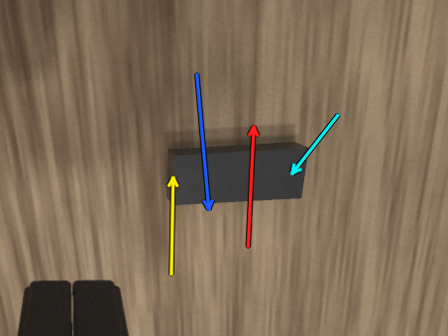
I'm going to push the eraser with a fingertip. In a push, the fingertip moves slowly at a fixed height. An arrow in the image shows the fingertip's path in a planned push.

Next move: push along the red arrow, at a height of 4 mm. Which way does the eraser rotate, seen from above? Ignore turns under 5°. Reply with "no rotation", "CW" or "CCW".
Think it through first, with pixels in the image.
The push goes from [248, 246] to [253, 127].
In the image, it goes mostly up.
The center of mass is at [233, 173].
The push's line passes right of the center of mass.
Pushing up, right of the center of mass, turns it counterclockwise.
Answer: CCW
